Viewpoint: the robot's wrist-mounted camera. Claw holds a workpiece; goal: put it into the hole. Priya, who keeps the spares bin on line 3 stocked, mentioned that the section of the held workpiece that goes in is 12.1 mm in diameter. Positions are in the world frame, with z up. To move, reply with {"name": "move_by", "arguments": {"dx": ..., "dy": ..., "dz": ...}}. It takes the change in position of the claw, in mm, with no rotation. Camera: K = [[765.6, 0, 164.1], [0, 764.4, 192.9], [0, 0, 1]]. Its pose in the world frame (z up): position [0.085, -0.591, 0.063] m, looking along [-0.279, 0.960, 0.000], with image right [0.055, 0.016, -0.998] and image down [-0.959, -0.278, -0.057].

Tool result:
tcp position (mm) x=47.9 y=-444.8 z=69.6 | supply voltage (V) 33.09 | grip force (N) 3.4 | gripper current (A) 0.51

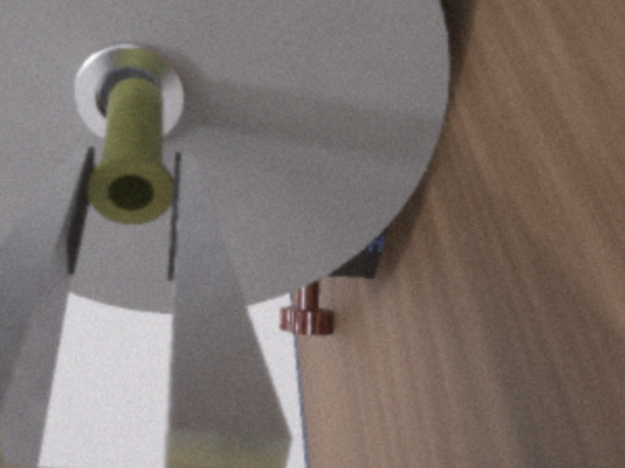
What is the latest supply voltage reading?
33.09 V
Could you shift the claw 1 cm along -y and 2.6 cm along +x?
{"name": "move_by", "arguments": {"dx": 26.0, "dy": -10.0, "dz": 0.0}}
